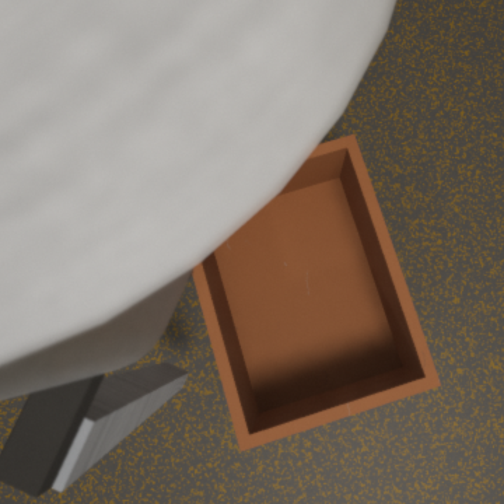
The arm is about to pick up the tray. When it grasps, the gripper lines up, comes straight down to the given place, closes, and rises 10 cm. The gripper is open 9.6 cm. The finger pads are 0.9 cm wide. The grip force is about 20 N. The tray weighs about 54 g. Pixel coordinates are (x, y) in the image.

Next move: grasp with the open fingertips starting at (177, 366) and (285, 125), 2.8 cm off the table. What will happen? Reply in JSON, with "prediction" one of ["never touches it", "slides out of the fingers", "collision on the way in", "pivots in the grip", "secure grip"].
{"prediction": "slides out of the fingers"}
